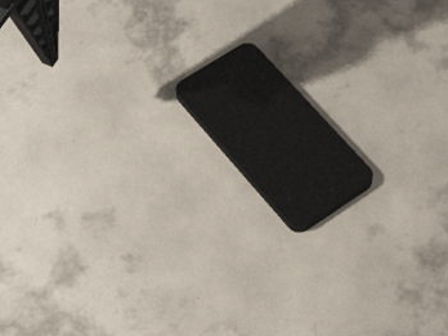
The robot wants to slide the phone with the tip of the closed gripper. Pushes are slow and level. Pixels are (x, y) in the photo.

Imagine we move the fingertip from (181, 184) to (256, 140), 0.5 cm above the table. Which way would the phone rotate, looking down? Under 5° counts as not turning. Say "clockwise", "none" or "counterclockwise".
none
